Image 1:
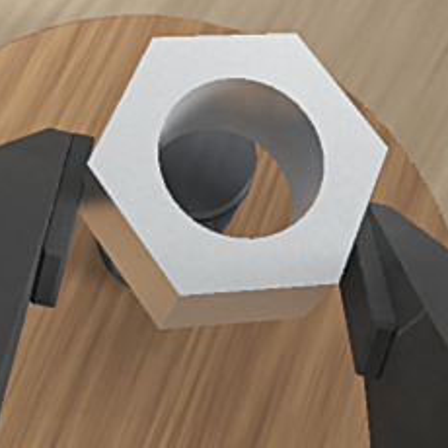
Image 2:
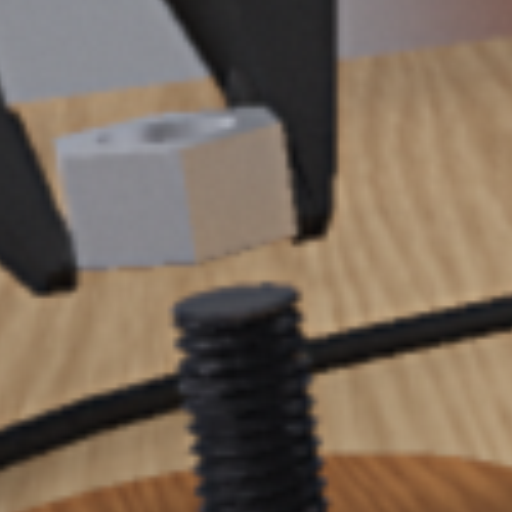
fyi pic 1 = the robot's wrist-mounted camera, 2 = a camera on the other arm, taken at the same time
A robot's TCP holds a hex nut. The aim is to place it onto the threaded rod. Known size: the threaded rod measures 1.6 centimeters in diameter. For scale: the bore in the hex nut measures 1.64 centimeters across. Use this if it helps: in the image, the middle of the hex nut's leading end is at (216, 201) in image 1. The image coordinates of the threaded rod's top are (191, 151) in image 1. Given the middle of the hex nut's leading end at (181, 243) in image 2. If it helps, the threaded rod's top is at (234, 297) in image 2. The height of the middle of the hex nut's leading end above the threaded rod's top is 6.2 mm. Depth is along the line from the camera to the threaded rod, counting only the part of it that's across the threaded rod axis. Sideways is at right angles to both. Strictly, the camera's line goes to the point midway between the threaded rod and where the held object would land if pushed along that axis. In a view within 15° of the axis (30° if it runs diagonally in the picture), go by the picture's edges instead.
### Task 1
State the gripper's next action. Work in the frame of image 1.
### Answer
Shift the hex nut 0.005 m left and 0.006 m to the far side. Then push it straight on.
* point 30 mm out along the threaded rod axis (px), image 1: (244, 33)
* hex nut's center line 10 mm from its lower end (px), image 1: (234, 168)
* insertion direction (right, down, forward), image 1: [-0.18, 0.48, 0.86]
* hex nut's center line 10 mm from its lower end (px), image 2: (169, 161)
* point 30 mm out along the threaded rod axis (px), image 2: (199, 46)
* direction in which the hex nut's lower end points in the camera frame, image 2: [0.12, 0.98, 0.15]
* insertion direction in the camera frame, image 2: [0.12, 0.98, 0.15]
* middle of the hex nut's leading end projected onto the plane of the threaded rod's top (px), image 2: (188, 293)
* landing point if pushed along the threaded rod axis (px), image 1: (206, 219)

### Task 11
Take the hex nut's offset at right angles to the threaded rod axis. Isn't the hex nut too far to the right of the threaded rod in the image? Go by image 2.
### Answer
No
